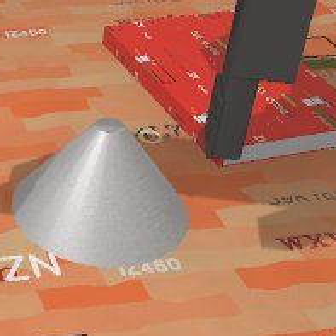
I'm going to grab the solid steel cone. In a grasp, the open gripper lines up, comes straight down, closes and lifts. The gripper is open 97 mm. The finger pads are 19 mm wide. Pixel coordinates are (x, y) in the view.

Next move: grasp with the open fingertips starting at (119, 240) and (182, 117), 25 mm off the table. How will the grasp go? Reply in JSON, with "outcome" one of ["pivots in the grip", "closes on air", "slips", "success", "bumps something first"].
{"outcome": "slips"}
